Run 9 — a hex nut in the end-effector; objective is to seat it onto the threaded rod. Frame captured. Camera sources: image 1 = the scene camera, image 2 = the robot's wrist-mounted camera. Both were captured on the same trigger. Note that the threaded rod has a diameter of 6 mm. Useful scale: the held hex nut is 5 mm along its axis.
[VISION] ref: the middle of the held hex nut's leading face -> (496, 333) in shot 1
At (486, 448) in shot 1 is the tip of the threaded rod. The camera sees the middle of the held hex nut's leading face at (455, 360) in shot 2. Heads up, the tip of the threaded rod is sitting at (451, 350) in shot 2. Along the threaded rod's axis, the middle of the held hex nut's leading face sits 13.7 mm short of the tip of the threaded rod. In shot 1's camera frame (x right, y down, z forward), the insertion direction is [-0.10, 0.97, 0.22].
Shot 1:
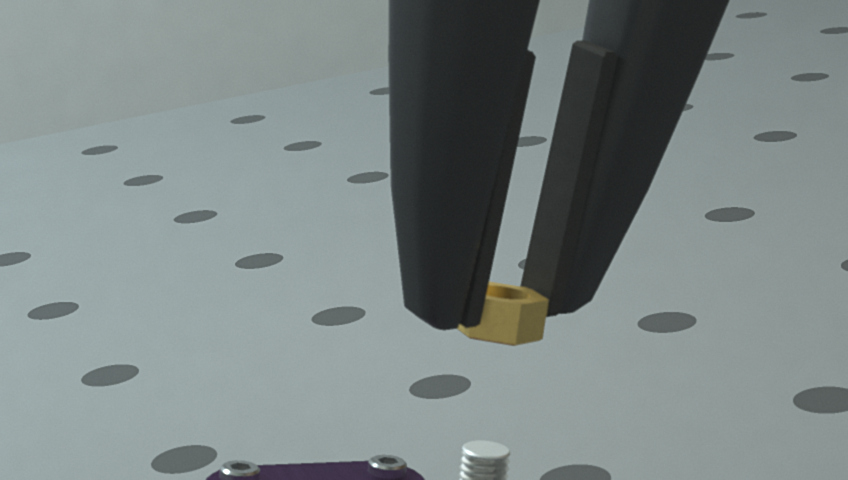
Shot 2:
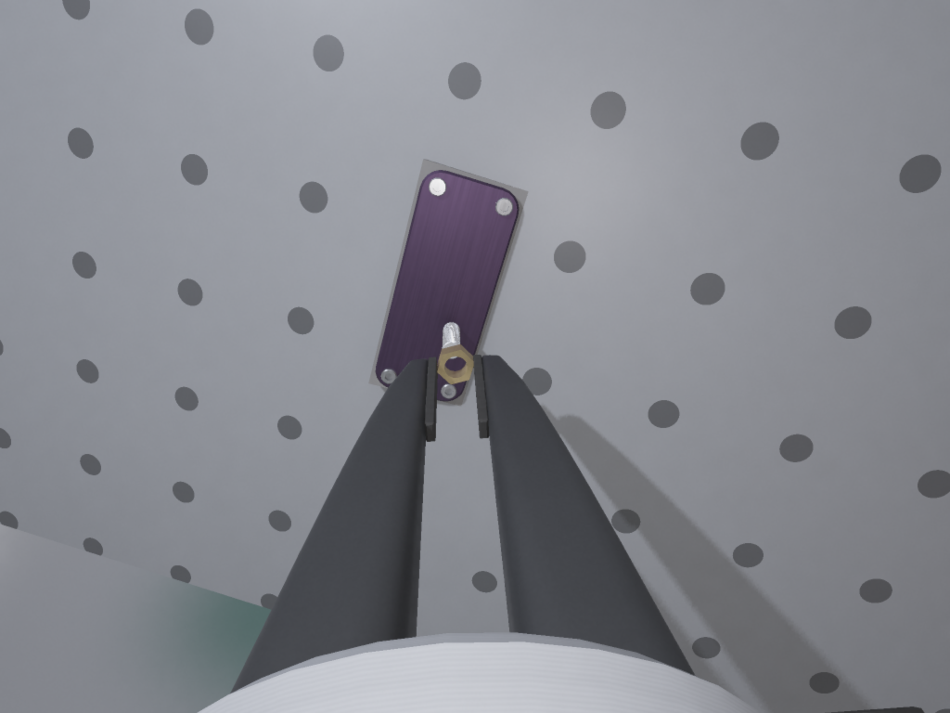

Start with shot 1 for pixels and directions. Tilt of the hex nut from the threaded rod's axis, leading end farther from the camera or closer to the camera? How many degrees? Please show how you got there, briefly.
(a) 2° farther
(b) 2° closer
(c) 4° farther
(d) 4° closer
Leading end at (496, 333)
10 mm back along its center line: (508, 252)
If it were straight, that would be at (505, 252)
The difference has a component of 0.6 px farther from the camera
At about 1.89 px/mm, that's 0.6 / 1.89 = 0.3 mm
Its back end leans asin(0.3 / 10) = 2° that way, so its leading end points closer to the camera
Answer: b
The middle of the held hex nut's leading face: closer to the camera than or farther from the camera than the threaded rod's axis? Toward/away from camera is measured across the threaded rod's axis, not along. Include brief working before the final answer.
Shot 1: leading end at (496, 333), threaded rod at (486, 448)
Shot 2: leading end at (455, 360), threaded rod at (451, 350)
Let g be the gap along the axis, d the offset away from shot 1's camera, and s the offset to the right in shot 1
s ≈ -0.3 mm
In shot 1 it looks 13.6 mm out along the axis: 0.94 g + 0.33 d = 13.6
In shot 2 it looks 3.0 mm out along the axis: 0.35 g - 0.72 d + 0.6 s = 3.0
Solving: g = 13.7 mm, d = 2.2 mm
Answer: Farther
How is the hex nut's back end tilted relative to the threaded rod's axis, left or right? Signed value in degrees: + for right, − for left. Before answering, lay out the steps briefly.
Leading end at (496, 333)
10 mm back along its center line: (508, 252)
If it were straight, that would be at (505, 252)
The difference has a component of 2.7 px right
At about 8.5 px/mm, that's 2.7 / 8.5 = 0.3 mm
Its back end leans asin(0.3 / 10) = 2° that way, so its leading end points left
Answer: +2
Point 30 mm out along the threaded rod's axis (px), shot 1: (513, 203)
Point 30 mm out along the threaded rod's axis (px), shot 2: (450, 389)
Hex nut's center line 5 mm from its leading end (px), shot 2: (455, 367)
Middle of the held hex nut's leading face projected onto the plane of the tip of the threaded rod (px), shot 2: (454, 345)
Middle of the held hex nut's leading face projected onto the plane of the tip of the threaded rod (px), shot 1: (484, 442)
